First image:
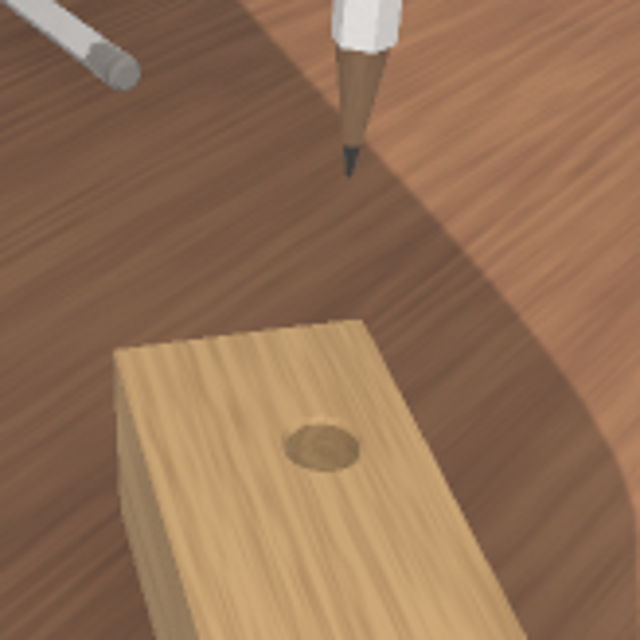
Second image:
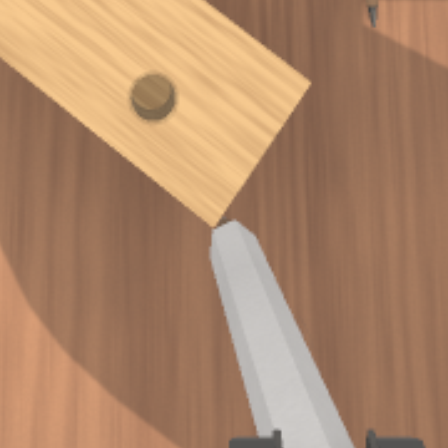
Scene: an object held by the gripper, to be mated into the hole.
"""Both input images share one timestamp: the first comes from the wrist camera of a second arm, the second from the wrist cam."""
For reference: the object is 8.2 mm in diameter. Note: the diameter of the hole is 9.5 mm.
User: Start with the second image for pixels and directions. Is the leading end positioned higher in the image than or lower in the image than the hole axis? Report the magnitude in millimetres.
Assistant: 18.4 mm lower
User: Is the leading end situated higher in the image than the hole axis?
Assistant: no
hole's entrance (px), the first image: [323, 443]
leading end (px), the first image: [349, 175]
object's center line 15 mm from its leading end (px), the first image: [360, 71]
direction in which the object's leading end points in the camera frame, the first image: [-0.12, 0.71, 0.69]
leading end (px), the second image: [222, 219]
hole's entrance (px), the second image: [153, 98]
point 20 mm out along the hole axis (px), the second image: [156, 109]
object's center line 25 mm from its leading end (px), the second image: [235, 254]
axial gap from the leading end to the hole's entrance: 26.9 mm
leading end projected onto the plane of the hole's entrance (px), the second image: [210, 191]
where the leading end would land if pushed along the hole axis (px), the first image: [334, 342]
